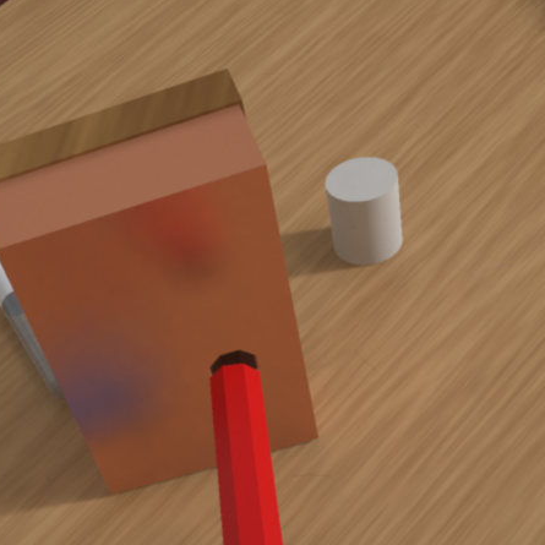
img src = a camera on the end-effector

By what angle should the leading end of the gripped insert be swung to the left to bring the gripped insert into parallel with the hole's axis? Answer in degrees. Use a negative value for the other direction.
9
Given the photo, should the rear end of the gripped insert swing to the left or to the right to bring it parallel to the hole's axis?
right
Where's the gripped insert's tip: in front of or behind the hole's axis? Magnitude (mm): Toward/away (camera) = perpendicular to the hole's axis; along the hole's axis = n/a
in front, 16.2 mm
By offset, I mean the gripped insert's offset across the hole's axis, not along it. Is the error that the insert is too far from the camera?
No
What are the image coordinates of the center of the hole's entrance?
[234, 368]
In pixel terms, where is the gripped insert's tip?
[235, 379]
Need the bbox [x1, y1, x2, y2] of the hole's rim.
[210, 351, 257, 384]
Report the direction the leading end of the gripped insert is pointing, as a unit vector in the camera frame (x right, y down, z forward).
[0.05, -0.71, 0.71]
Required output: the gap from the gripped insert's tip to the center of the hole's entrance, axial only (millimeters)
17.1 mm
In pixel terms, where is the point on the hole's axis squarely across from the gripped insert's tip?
[253, 429]
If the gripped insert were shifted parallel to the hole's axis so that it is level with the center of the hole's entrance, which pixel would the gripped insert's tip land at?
[215, 318]
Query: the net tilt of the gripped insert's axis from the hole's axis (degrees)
9°
